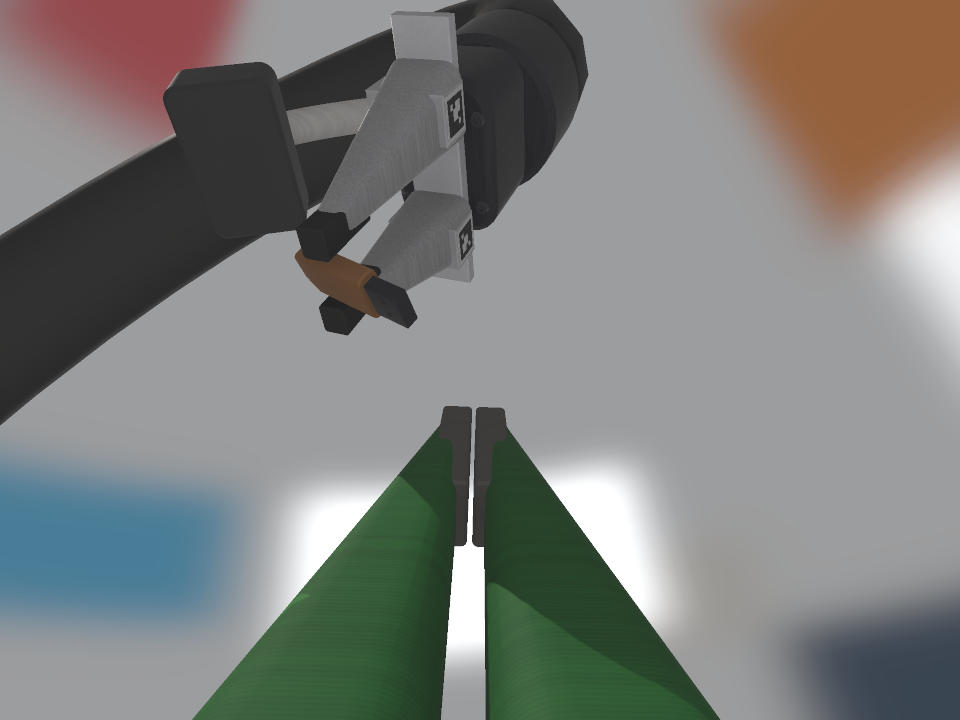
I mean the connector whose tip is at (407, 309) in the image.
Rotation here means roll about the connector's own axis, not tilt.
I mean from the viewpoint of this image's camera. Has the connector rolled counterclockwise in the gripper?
Yes
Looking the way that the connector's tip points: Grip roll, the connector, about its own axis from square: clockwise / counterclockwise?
Clockwise
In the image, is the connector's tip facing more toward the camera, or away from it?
Toward
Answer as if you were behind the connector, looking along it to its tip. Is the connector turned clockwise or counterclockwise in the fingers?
Clockwise
